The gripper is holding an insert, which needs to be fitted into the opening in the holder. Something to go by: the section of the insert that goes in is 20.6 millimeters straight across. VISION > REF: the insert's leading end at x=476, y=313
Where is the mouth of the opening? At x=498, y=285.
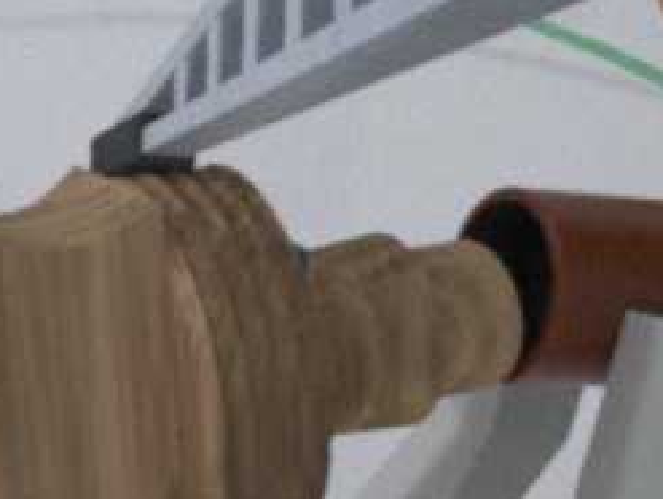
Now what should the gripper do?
Swing the insert's tail end 12° toward the top of the picture, pivoting on its tip. Shift the insert 3.9 mm toward the top of the picture and 1.6 mm nearer to the camera. Then push it straight in.
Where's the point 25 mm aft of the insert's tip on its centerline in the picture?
x=312, y=344
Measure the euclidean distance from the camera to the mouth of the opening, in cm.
17.7 cm
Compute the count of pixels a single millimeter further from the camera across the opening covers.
4.3
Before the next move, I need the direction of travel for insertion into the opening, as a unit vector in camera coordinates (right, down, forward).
[0.96, 0.04, 0.29]
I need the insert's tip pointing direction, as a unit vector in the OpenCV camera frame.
[0.94, -0.16, 0.31]
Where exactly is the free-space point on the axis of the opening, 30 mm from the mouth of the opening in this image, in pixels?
x=295, y=273
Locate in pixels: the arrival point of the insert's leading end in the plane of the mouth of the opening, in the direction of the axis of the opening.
x=489, y=313
